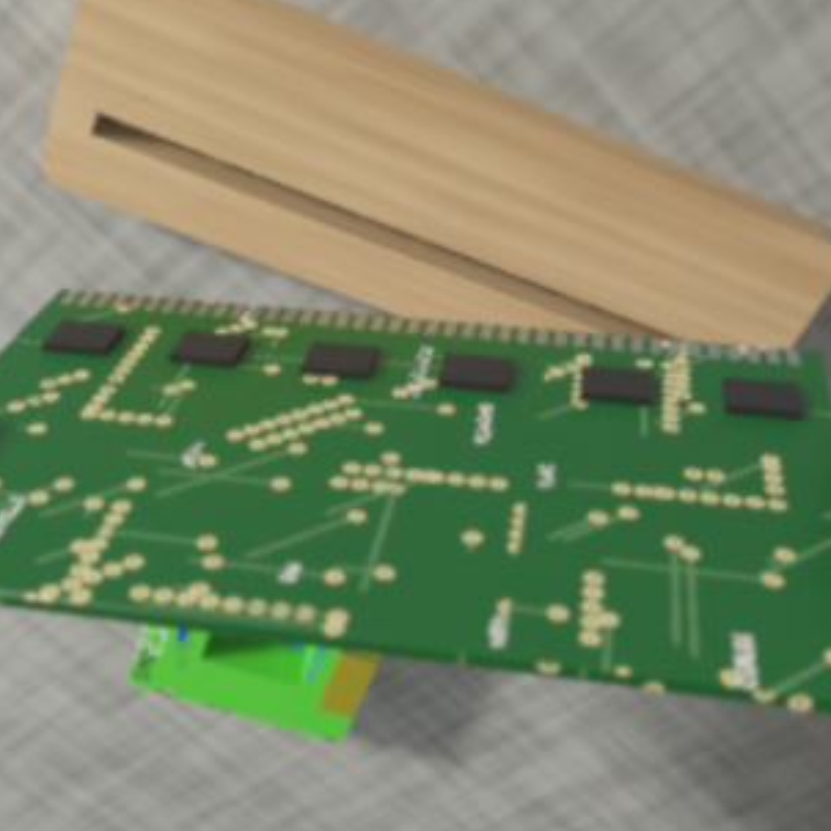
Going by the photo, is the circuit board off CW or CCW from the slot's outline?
It's off 21° CCW.

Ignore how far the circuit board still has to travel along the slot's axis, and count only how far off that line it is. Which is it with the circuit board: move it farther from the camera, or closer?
Move it farther from the camera, 2 mm.

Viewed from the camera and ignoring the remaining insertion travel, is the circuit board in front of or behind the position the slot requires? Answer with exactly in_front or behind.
in_front

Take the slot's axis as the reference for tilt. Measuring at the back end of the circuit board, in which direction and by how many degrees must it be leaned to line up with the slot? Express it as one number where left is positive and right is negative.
-7°

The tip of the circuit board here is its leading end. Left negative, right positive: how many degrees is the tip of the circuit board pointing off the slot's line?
7°

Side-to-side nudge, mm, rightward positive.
-1 mm

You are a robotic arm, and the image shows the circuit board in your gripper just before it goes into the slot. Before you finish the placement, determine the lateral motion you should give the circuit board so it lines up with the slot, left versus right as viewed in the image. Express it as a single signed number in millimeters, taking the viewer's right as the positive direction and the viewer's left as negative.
-1 mm

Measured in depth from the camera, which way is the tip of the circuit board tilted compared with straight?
Away from the camera
